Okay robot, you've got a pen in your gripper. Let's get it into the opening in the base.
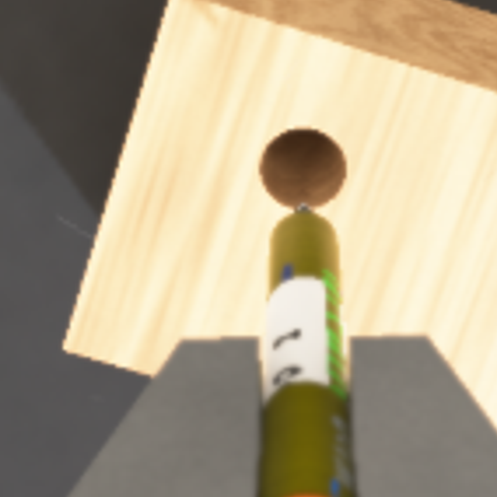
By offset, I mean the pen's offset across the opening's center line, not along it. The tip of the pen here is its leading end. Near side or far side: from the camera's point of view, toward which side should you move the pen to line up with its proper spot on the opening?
Far side
